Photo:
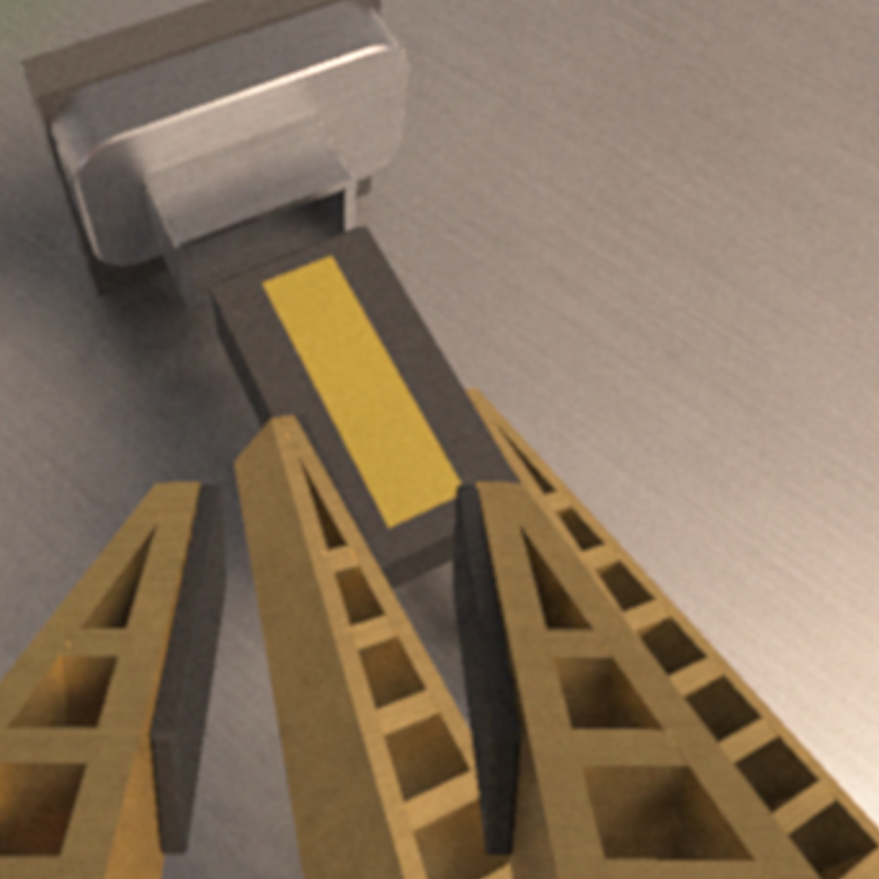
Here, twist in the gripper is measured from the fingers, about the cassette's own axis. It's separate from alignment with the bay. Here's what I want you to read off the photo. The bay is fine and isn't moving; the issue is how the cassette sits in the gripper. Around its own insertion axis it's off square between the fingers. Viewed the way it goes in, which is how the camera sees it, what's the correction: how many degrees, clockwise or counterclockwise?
31.9 degrees clockwise
